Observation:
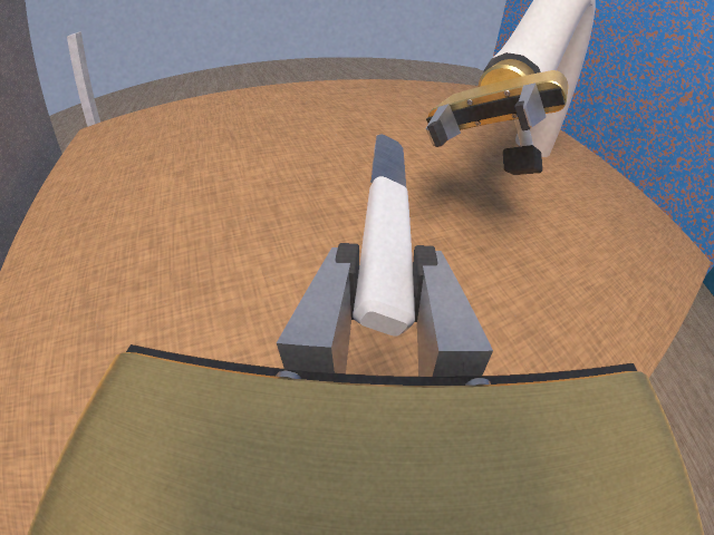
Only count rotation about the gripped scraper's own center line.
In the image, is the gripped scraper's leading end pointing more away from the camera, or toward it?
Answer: Away
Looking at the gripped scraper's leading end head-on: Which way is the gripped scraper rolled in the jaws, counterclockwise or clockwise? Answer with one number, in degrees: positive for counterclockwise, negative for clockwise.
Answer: +25.9
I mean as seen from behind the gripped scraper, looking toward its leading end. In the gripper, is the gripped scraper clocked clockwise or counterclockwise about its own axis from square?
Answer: Clockwise
